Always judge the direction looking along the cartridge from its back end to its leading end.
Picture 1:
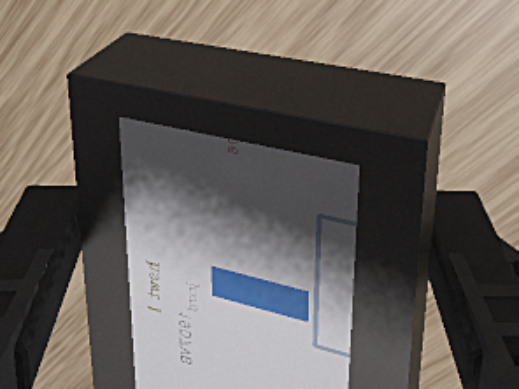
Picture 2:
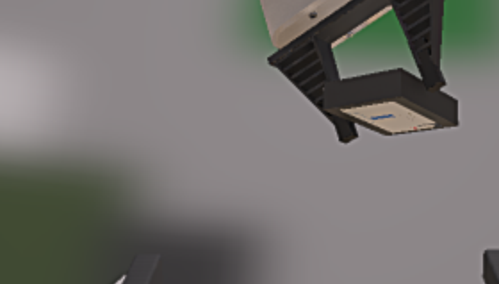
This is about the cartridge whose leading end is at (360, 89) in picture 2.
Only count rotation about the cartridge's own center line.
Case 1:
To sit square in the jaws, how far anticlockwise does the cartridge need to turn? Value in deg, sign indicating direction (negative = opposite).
-21
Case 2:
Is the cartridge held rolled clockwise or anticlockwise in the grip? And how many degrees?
Anticlockwise, 21°
